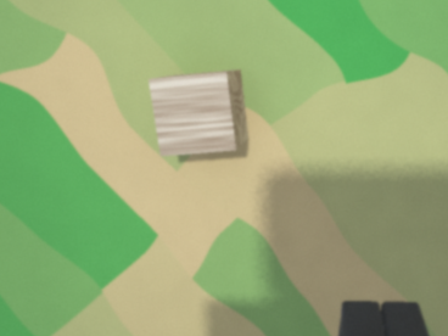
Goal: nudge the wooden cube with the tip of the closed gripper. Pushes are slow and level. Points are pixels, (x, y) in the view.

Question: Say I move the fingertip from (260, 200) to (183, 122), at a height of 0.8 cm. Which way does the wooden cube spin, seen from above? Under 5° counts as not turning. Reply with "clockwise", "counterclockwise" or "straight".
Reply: clockwise
